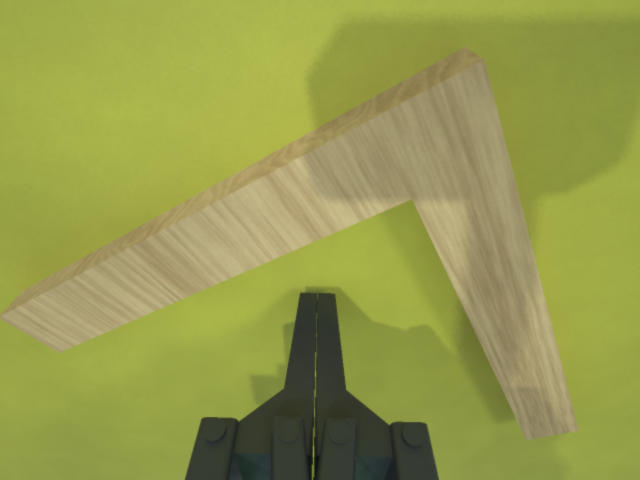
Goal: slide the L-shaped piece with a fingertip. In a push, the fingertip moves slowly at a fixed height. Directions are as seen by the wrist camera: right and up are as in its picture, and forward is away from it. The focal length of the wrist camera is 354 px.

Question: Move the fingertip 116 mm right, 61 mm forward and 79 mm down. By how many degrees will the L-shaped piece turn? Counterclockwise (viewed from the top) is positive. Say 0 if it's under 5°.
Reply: 0
